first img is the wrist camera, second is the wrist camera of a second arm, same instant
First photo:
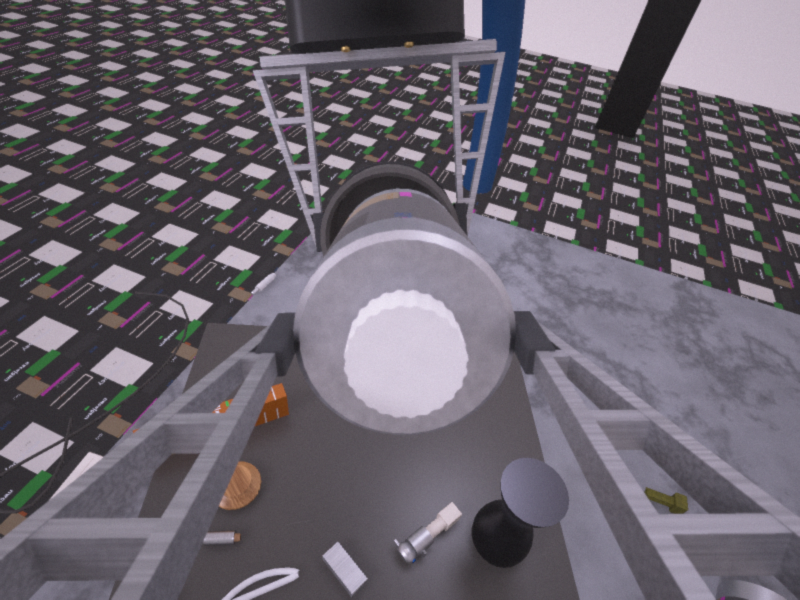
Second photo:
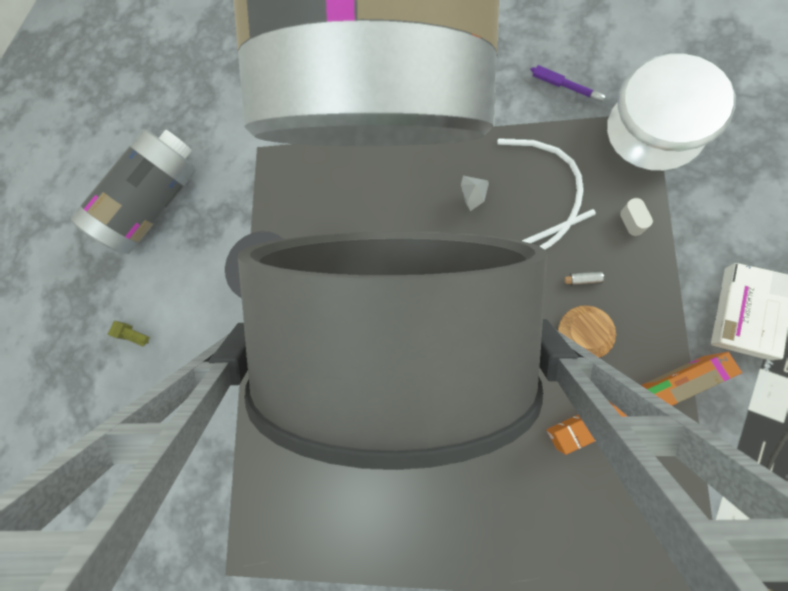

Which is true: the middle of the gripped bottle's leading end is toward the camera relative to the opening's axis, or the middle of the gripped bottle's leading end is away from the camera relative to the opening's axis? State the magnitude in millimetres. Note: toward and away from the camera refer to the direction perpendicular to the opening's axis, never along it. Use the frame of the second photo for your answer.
0 mm
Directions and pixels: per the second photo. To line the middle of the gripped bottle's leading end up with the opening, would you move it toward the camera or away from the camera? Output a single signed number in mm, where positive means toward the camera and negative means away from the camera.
0
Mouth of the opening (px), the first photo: (390, 239)
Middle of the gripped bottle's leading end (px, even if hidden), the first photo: (400, 249)
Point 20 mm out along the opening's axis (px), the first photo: (390, 247)
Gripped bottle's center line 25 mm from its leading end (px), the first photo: (401, 261)
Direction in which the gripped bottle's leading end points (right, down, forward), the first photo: [-0.01, -0.32, 0.95]
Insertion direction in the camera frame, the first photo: [-0.01, -0.32, 0.95]
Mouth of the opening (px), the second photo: (392, 247)
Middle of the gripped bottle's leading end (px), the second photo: (370, 138)
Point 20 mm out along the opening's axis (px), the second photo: (391, 168)
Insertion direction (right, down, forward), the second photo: [0.01, 0.97, 0.25]
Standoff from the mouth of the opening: 27 mm
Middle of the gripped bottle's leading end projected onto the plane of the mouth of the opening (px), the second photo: (372, 247)
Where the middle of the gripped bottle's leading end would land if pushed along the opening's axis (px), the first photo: (399, 238)
